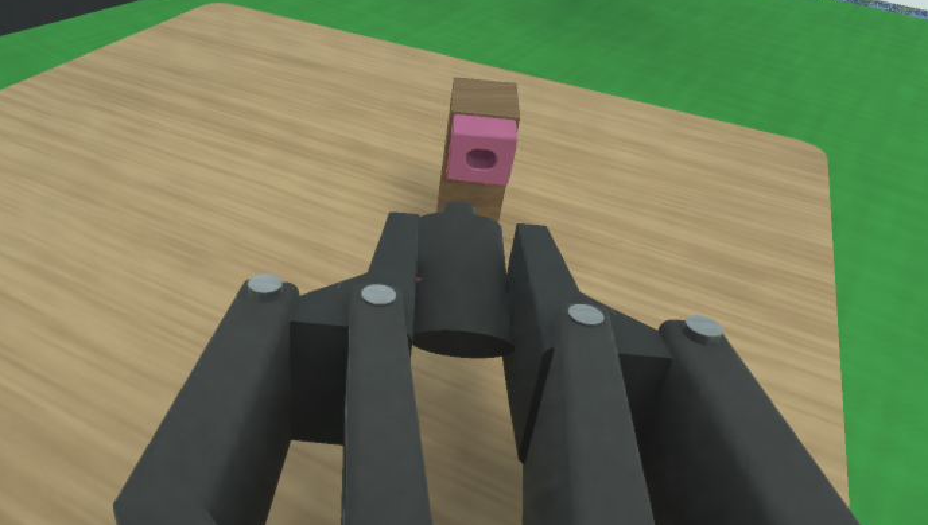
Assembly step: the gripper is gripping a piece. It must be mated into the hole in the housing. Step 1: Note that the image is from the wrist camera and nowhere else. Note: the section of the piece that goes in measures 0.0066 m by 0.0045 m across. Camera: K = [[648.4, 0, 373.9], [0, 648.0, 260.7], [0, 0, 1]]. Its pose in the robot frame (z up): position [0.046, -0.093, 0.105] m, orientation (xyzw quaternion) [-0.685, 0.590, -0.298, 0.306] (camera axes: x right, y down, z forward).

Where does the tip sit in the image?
(459, 209)

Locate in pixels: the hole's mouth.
(480, 160)

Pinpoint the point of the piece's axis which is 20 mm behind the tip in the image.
(460, 271)

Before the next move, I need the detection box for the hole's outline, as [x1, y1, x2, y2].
[465, 150, 496, 169]

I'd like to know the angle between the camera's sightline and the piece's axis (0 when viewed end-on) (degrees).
34

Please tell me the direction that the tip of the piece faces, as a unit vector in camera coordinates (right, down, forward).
[0.09, -0.63, 0.77]

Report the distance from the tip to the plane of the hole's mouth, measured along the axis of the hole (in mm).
20.7

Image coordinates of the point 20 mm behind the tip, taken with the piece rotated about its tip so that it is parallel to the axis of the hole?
(456, 271)

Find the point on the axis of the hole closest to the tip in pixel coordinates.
(481, 211)

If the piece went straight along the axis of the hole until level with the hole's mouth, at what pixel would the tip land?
(461, 159)

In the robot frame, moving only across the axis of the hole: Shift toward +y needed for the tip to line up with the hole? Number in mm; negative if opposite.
-4.5

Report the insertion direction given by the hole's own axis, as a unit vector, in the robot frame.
[1.00, 0.00, 0.00]

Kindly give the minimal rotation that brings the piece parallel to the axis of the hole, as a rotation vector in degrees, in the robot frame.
[0, 0, -2]

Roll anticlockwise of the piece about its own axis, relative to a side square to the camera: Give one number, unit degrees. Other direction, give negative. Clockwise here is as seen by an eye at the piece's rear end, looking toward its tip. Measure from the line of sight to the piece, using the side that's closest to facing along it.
-8

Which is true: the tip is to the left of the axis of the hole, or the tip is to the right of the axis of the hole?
left

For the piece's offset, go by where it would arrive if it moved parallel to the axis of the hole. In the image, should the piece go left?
No

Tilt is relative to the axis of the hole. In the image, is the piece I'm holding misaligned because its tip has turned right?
No

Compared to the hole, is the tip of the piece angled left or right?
Left.
